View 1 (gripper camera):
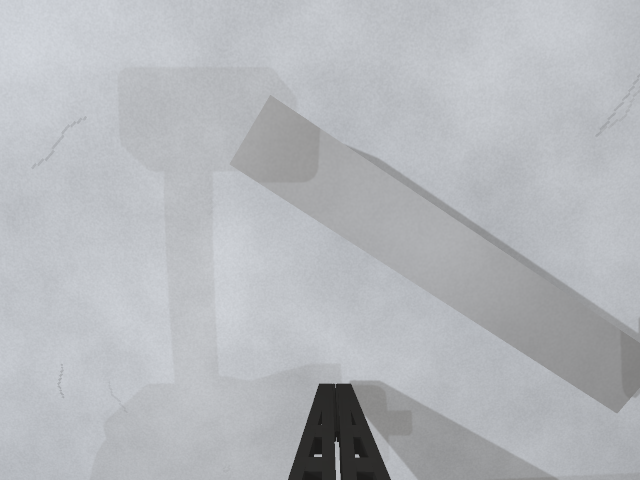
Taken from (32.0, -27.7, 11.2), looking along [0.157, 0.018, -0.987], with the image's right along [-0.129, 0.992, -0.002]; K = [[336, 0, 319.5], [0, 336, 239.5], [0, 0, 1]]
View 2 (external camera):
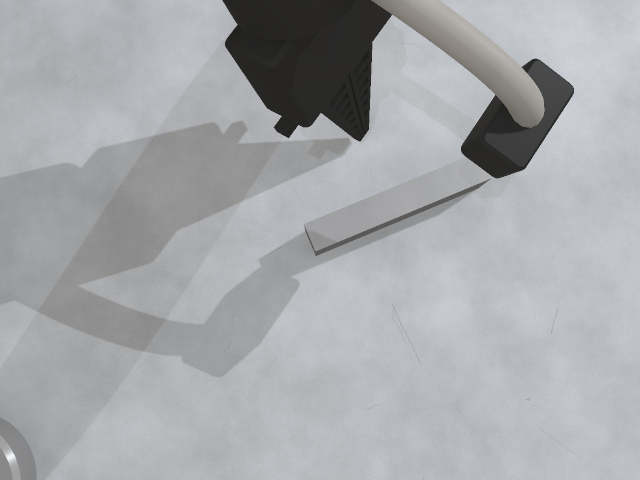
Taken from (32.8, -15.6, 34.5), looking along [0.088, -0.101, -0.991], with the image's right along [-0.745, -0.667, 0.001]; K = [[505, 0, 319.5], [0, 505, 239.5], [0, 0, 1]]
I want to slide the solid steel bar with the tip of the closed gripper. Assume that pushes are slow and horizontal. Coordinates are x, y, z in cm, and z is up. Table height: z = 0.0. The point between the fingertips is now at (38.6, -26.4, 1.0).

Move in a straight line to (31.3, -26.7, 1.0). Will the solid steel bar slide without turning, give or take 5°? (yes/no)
no

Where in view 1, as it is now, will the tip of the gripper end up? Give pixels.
(358, 166)

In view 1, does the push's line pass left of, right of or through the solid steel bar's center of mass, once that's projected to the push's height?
Left of it

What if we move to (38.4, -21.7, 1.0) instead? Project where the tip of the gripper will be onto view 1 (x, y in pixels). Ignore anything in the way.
(473, 401)

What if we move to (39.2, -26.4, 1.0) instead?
(332, 407)
